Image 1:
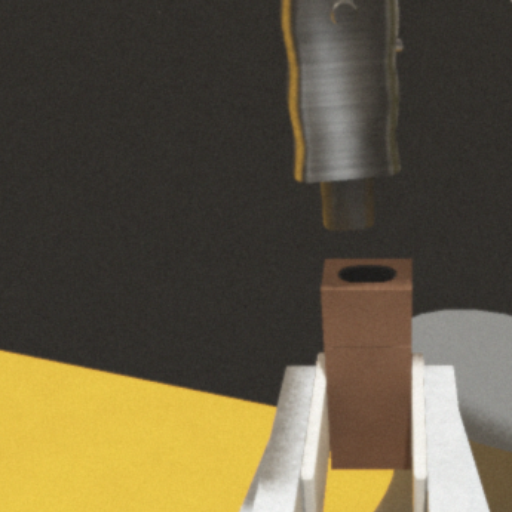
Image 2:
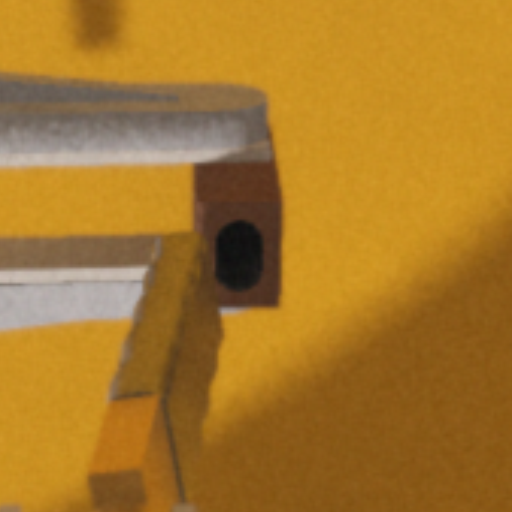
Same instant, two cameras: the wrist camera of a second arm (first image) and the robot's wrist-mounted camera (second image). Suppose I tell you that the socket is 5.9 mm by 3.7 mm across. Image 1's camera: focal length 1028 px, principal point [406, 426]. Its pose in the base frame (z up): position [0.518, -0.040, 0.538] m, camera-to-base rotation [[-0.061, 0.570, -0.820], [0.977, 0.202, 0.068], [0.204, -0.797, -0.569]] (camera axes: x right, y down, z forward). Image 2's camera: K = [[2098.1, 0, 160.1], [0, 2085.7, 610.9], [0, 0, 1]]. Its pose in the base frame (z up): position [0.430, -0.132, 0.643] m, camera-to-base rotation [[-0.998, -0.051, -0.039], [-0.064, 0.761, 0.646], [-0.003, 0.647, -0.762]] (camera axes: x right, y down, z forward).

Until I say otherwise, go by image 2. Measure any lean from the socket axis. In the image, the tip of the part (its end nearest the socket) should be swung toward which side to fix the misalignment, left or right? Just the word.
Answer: left

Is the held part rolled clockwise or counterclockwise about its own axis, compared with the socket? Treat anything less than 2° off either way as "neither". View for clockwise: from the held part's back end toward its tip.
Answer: Counterclockwise

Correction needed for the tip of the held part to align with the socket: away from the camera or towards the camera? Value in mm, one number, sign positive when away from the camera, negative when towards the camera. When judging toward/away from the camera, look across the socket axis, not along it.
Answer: 1.8

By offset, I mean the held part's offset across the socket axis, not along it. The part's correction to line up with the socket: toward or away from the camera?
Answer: Away

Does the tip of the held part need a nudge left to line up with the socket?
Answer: No

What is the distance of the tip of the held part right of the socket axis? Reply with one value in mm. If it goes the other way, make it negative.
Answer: -3.7
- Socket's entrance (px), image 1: [367, 273]
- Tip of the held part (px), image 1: [349, 223]
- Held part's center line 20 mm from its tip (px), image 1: [339, 21]
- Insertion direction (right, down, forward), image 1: [0.00, 0.81, 0.58]
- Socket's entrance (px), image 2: [239, 256]
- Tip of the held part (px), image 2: [195, 268]
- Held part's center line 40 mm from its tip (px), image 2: [144, 469]
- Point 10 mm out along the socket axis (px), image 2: [242, 296]
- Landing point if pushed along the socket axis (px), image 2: [193, 239]
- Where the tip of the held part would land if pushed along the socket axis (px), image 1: [352, 290]
